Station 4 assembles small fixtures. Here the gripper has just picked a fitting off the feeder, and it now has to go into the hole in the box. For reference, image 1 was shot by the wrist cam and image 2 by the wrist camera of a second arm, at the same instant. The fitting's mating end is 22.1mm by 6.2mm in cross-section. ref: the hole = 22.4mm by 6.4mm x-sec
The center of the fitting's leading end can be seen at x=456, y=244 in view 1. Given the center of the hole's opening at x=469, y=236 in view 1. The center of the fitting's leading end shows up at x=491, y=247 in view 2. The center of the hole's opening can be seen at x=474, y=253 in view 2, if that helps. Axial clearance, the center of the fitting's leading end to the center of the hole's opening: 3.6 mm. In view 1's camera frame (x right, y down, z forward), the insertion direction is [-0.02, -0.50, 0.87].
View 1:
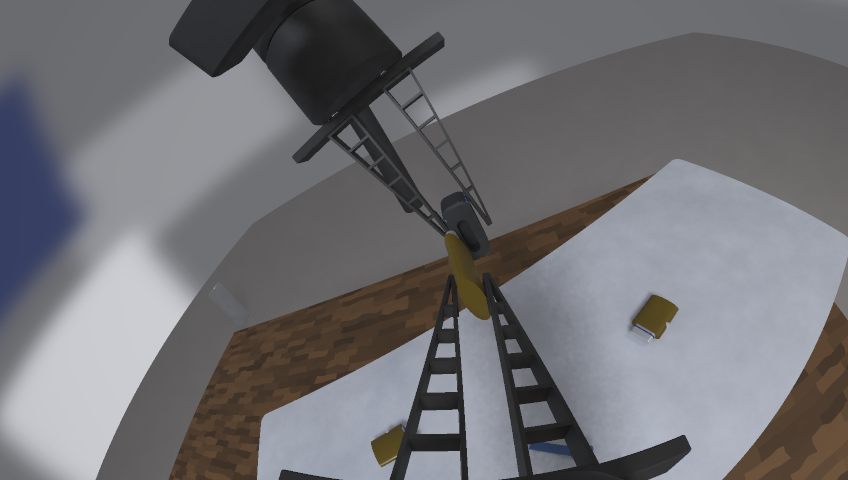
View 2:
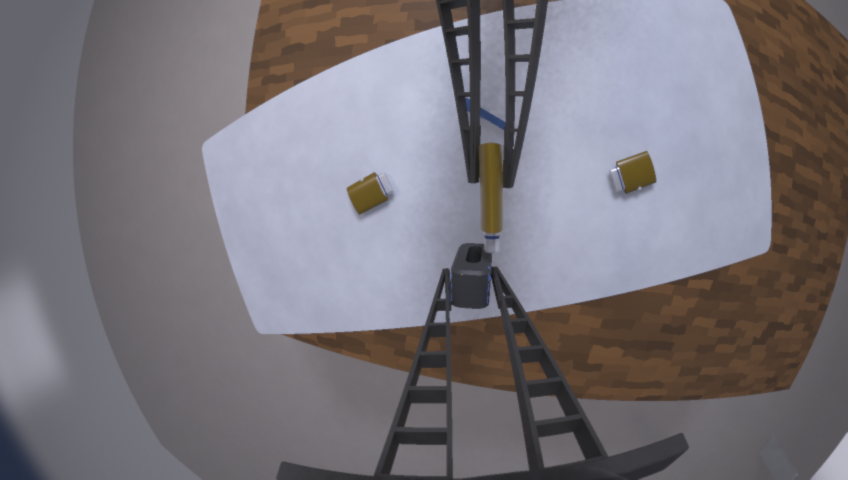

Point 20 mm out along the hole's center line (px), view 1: x=474, y=256
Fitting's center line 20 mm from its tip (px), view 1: x=464, y=267
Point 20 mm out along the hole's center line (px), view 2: x=475, y=209
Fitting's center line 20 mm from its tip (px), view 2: x=491, y=201
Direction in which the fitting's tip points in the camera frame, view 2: [0.04, 0.98, 0.18]
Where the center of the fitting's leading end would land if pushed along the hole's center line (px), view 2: x=491, y=255
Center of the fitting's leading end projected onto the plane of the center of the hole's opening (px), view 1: x=456, y=241

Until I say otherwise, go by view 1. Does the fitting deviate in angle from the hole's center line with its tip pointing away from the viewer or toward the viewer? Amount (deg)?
5.3° toward

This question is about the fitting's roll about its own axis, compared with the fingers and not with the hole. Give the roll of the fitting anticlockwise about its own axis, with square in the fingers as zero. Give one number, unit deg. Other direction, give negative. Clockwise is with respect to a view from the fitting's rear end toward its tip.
24.9

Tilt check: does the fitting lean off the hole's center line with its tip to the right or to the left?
Left

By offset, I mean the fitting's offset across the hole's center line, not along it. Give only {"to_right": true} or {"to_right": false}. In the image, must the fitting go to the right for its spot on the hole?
{"to_right": true}

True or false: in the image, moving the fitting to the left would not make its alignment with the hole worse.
False

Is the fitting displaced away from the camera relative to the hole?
Yes

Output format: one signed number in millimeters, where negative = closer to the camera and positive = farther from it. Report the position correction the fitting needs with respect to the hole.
-1

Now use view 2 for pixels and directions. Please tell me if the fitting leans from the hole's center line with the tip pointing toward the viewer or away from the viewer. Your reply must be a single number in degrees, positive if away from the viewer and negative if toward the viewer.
-5.9

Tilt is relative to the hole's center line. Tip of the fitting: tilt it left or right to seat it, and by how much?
Left by 2.1°
